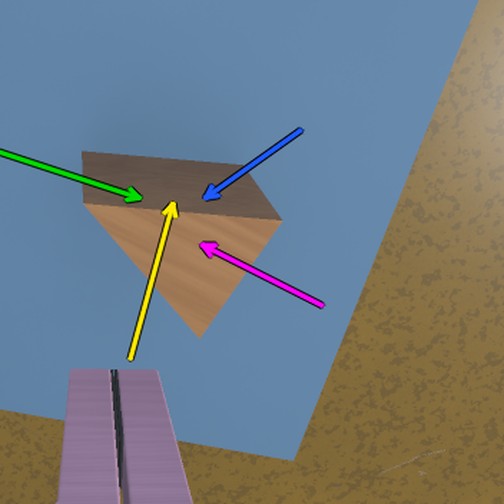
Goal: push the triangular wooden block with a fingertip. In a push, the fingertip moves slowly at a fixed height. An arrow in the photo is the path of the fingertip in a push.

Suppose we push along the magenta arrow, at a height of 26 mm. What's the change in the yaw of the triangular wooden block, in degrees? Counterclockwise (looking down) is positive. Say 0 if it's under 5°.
0
